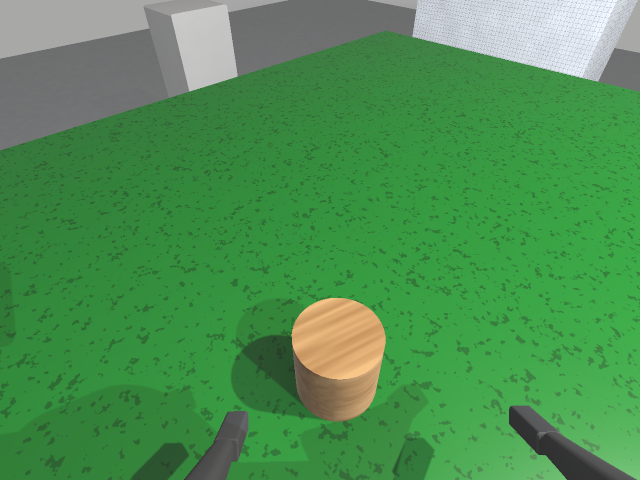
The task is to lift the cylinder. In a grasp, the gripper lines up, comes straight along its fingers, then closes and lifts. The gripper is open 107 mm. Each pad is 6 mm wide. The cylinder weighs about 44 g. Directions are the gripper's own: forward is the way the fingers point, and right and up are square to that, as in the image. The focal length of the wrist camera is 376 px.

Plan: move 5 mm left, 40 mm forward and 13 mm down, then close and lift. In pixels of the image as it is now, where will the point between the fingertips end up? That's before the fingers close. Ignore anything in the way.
(356, 401)

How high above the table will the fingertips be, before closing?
9 mm

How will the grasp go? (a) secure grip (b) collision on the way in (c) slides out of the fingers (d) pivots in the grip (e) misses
c

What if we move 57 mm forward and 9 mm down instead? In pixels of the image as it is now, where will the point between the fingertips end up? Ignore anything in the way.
(362, 380)

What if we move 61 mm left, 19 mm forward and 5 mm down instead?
(239, 408)

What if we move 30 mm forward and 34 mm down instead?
(369, 452)

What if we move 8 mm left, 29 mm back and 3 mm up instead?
(368, 455)

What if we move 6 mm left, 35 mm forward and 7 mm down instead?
(355, 395)

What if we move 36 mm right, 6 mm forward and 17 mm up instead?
(461, 369)
